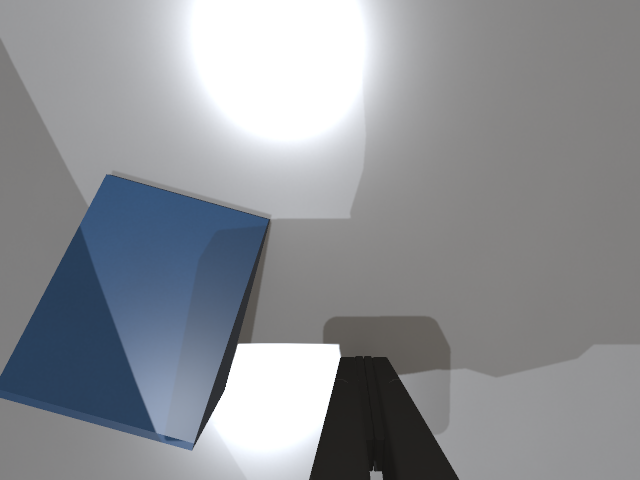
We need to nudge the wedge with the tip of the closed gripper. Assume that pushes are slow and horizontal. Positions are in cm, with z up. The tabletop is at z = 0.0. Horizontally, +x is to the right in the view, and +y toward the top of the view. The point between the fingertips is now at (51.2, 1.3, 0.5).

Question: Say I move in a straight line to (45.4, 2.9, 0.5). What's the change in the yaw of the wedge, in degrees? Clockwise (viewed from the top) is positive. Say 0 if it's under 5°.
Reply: 0

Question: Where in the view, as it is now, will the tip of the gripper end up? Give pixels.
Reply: (171, 315)

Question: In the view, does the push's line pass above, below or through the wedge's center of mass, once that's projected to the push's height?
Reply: Through it
